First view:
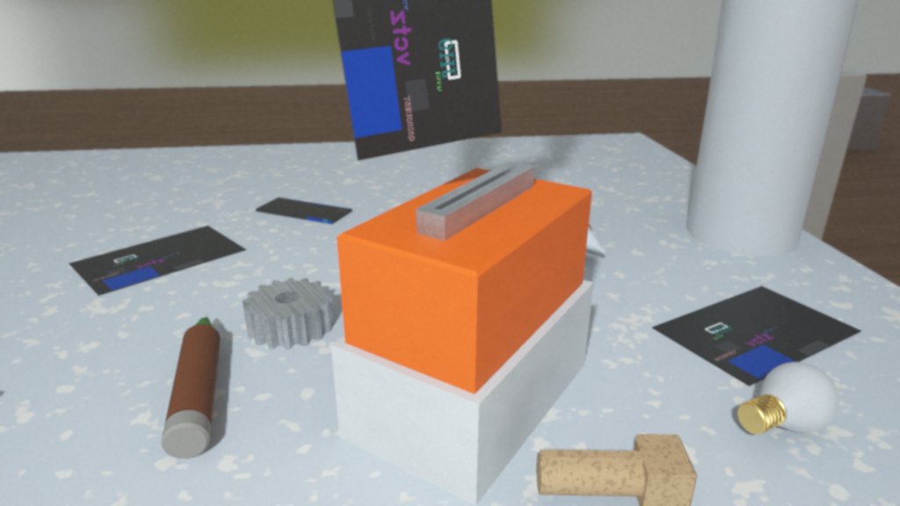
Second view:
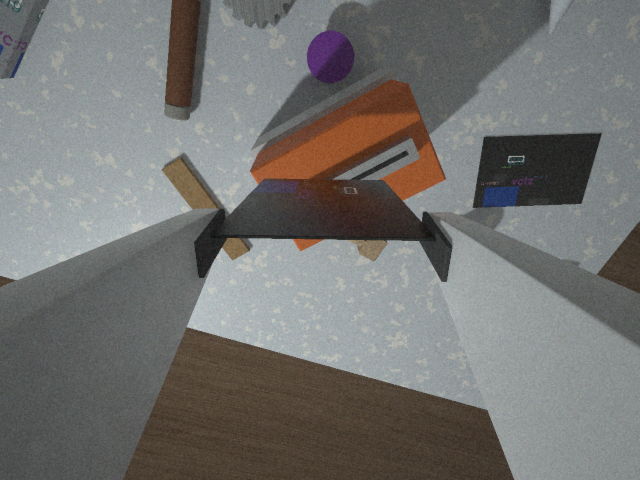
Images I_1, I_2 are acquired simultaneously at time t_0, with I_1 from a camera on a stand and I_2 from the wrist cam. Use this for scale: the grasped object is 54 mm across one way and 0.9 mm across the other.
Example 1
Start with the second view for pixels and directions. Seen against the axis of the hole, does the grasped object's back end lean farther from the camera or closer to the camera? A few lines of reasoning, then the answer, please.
Leading end at (323,180)
50 mm back along its center line: (323,204)
If it were straight, that would be at (331,223)
The difference has a component of 19.6 px closer to the camera
At about 2.8 px/mm, that's 19.6 / 2.8 = 7.0 mm
Its back end leans asin(7.0 / 50) = 8° that way, so its leading end points farther from the camera
=> closer

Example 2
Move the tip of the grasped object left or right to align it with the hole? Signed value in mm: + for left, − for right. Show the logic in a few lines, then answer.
Leading end at (323,180), hole at (356,179)
Gap along the axis ≈ 15.4 mm
Pushed straight in, it lands at (322,171)
Its miss has a component of 29.8 px left
Scale that way ≈ 2.04 px/mm
Offset = 29.8 / 2.04 = 14.6 mm
=> -14.6

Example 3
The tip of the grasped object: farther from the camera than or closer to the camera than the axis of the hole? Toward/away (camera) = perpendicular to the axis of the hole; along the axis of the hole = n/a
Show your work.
The second view: leading end at (323,180), hole at (356,179)
The first view: leading end at (433,145), hole at (481,185)
Let g be the gap along the axis, d the offset away from the second view's camera, and s the offset to the right in the second view
s ≈ -14.6 mm
In the second view it looks -5.5 mm out along the axis: 0.31 g + 0.94 d + 0.12 s = -5.5
In the first view it looks 12.9 mm out along the axis: 0.95 g - 0.21 d + 0.24 s = 12.9
Solving: g = 15.3 mm, d = -9.0 mm
=> closer

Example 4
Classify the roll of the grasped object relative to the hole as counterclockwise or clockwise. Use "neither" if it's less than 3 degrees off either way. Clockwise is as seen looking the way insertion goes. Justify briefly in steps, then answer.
Across its leading end, its midline runs from (267,179) to (380,180)
Matched to the hole, that would run from (275,206) to (375,153)
So it's rolled about 29° clockwise
=> clockwise
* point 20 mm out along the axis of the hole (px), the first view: (482,129)
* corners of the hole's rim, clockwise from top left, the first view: (433,208), (514,165), (520,166), (440,209)
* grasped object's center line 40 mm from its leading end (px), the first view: (418,19)
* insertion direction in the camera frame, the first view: [0.00, 0.91, 0.42]
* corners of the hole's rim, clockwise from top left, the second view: (305,202), (406,149), (409,154), (307,206)
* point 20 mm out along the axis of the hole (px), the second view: (361,192)
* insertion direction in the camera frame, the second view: [-0.04, -0.43, 0.90]
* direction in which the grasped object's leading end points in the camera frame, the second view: [0.01, -0.31, 0.95]
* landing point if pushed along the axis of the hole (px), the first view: (433,189)
